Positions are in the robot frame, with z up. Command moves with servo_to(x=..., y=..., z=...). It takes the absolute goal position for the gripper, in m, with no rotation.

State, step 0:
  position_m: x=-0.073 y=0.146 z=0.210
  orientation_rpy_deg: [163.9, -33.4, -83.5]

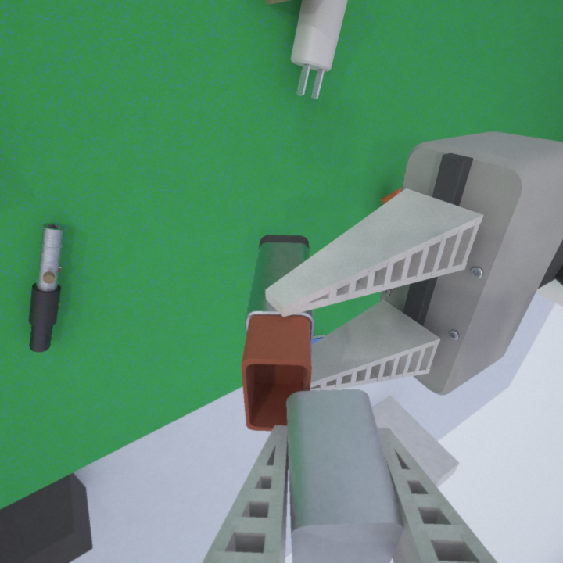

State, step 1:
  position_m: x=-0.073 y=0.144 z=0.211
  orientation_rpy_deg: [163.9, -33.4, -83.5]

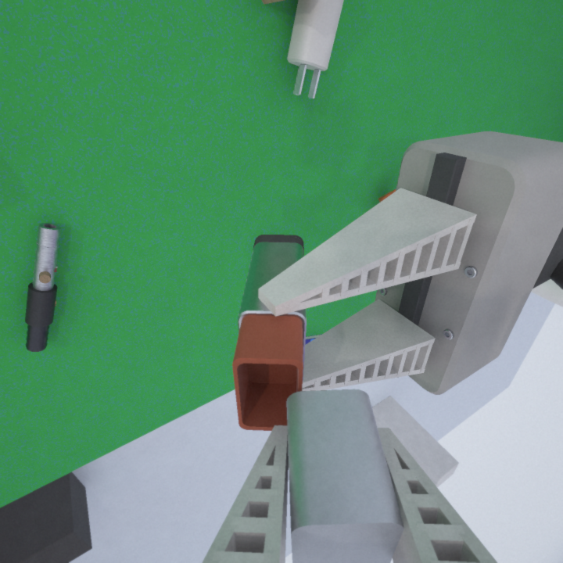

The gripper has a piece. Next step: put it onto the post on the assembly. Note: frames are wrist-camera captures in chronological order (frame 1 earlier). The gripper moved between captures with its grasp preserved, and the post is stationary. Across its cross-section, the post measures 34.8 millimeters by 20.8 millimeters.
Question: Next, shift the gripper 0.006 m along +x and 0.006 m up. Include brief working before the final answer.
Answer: Now at x=-0.073 y=0.144 z=0.211
Move by x=0.006 y=0.000 z=0.006
x: -0.073 + 0.006 = -0.067
y: 0.144 + 0.000 = 0.144
z: 0.211 + 0.006 = 0.217
Answer: servo_to(x=-0.067, y=0.144, z=0.217)

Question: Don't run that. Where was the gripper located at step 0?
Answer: x=-0.073 y=0.146 z=0.210

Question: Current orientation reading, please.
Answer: [163.9, -33.4, -83.5]
